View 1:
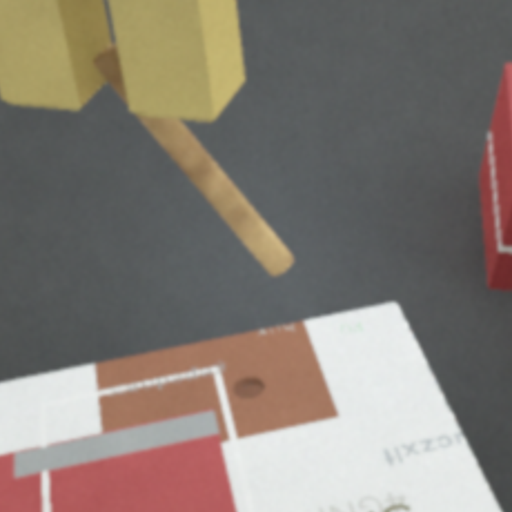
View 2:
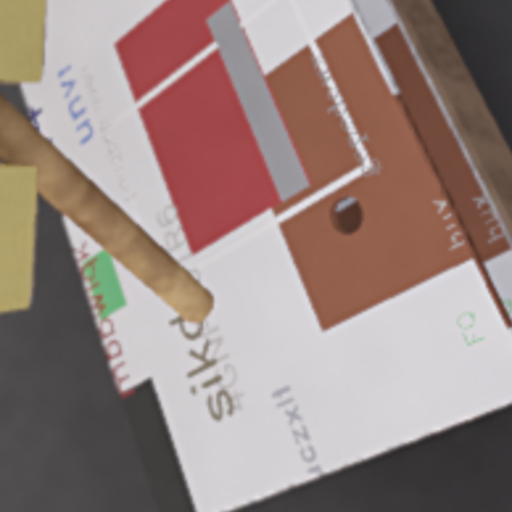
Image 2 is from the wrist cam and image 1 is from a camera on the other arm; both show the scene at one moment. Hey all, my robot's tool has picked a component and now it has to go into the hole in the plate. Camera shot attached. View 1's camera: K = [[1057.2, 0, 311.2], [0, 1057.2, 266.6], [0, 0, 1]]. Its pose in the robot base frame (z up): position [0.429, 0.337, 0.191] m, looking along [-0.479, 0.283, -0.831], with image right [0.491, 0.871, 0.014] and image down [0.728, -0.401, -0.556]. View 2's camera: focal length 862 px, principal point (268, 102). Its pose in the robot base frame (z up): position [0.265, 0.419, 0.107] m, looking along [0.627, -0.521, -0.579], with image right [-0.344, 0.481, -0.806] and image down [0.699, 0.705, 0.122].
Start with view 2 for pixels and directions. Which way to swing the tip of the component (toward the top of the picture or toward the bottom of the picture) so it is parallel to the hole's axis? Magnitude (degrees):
Up, 34°
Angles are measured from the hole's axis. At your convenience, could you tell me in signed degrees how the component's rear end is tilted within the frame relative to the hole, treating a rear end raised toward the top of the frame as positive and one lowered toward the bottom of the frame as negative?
+34°
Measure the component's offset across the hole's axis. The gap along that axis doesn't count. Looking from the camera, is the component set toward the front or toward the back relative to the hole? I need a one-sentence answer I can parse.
It is set toward the back.
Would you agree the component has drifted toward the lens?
No
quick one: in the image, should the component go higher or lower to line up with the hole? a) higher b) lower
a
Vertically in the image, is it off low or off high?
Low
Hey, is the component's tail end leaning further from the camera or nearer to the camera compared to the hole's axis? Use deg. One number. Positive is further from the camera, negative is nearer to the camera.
-9
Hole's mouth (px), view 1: (248, 387)
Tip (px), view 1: (283, 267)
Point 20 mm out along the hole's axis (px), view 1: (235, 297)
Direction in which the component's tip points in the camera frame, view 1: [0.60, 0.73, 0.32]
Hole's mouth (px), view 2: (346, 215)
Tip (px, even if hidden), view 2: (200, 308)
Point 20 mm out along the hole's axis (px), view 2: (264, 223)
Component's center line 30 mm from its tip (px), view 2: (42, 165)
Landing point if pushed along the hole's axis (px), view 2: (330, 281)
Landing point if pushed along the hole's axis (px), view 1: (298, 405)
